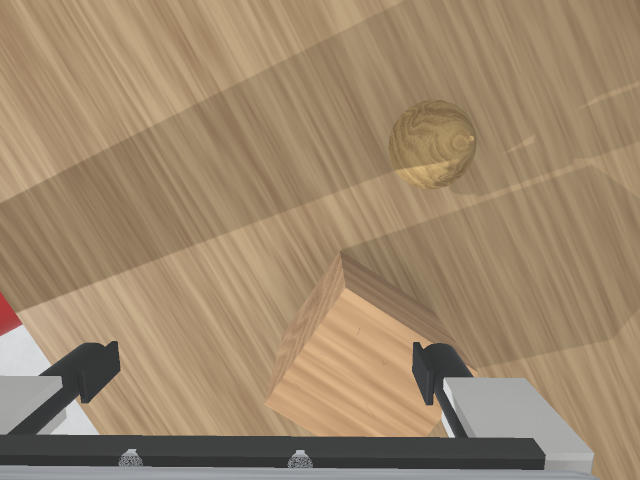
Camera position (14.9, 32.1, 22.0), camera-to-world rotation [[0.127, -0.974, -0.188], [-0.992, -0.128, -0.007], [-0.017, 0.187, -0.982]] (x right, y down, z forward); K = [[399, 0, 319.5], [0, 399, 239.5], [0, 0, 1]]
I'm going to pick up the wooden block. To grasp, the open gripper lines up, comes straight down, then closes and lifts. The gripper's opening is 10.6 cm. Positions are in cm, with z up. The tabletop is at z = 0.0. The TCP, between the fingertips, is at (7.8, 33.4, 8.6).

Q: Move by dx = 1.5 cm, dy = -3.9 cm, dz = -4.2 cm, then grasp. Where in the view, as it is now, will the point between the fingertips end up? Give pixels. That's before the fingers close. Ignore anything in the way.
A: (366, 293)

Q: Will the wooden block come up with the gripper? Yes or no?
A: No

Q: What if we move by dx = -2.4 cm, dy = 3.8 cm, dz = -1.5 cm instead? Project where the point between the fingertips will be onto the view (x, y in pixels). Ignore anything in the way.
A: (172, 381)

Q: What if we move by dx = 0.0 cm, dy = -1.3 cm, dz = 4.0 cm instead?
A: (291, 433)

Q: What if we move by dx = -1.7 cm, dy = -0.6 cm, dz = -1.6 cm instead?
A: (280, 378)
